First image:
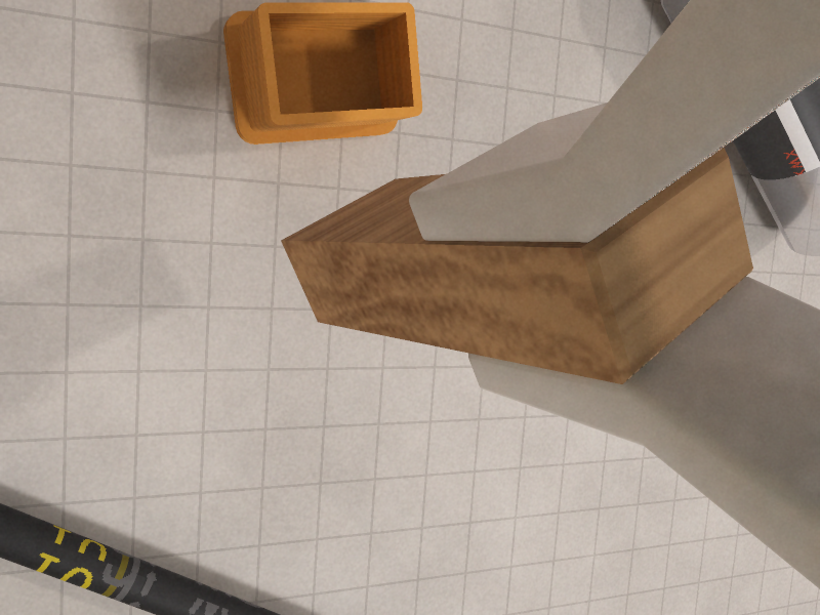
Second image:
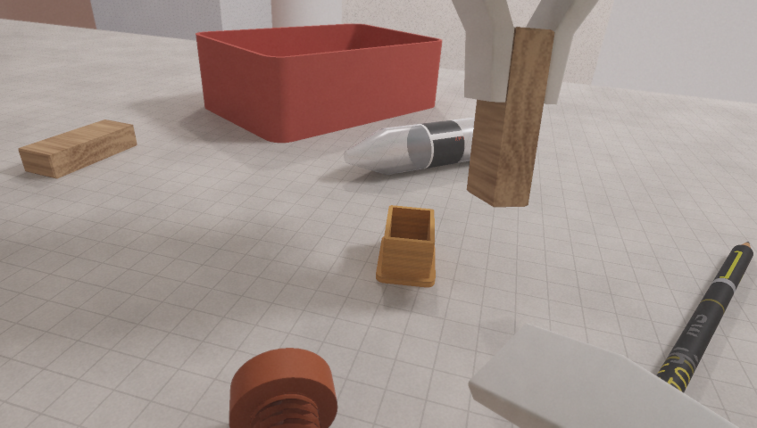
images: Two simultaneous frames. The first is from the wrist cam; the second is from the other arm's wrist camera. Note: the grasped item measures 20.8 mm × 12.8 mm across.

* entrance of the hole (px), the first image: [344, 62]
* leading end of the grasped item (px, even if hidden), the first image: [354, 248]
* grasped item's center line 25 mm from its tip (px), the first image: [463, 252]
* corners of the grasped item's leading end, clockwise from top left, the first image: [284, 242], [390, 185], [417, 253], [317, 314]
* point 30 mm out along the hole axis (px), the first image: [421, 25]
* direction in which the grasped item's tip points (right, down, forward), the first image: [-0.58, -0.08, 0.81]
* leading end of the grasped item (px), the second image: [495, 199]
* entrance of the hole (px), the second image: [410, 223]
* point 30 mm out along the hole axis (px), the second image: [418, 149]
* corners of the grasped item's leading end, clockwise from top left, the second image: [468, 192], [497, 192], [524, 206], [493, 207]
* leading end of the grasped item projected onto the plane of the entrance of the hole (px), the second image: [487, 240]
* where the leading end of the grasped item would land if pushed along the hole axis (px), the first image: [320, 241]
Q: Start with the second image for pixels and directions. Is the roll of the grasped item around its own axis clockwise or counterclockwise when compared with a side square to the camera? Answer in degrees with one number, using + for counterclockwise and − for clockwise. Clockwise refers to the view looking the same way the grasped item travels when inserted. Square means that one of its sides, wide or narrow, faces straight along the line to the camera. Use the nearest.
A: 29
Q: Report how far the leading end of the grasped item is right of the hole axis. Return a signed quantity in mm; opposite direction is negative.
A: 29.1
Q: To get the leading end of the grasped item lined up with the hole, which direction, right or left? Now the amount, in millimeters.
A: 29.1 mm left
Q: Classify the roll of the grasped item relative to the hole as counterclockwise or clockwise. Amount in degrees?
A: 19° counterclockwise
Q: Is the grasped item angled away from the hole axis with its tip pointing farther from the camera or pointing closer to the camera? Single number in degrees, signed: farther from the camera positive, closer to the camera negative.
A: -12
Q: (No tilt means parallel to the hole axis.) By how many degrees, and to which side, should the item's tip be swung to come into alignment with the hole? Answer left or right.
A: 2 degrees, left
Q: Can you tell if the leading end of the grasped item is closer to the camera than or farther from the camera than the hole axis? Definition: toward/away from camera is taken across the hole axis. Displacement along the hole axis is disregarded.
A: closer
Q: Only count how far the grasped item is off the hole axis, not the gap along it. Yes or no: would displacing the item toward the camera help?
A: No
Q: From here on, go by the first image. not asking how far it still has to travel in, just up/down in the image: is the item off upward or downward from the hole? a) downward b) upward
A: a
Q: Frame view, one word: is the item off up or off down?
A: down
